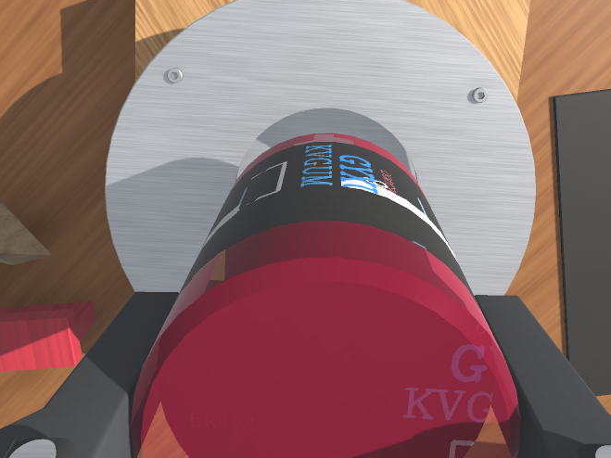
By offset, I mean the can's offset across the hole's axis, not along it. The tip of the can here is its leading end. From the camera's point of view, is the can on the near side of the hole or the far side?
The near side.
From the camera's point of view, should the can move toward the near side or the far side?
Toward the far side.
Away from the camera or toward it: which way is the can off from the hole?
toward
